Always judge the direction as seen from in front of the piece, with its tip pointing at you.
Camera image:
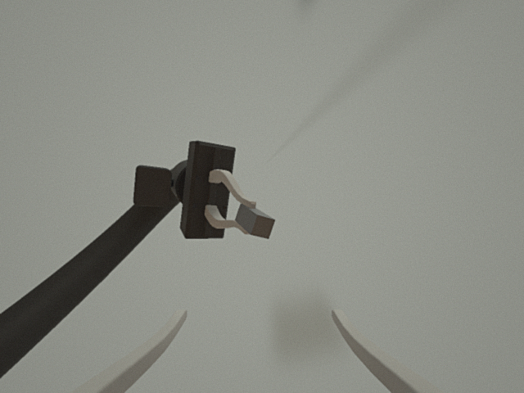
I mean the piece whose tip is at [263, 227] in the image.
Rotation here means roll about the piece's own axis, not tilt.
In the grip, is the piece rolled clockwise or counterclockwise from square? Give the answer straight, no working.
Clockwise

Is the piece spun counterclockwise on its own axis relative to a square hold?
No
